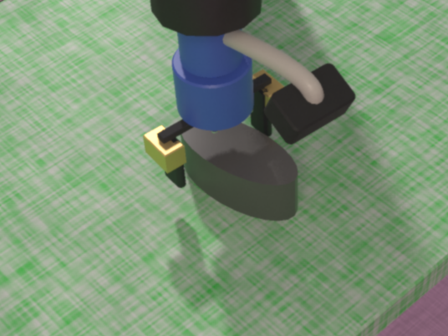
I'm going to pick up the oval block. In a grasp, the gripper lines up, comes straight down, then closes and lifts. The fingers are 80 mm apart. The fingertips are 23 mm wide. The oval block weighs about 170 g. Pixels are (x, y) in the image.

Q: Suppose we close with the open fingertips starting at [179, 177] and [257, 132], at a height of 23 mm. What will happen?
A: It's held firmly, and lifts cleanly.
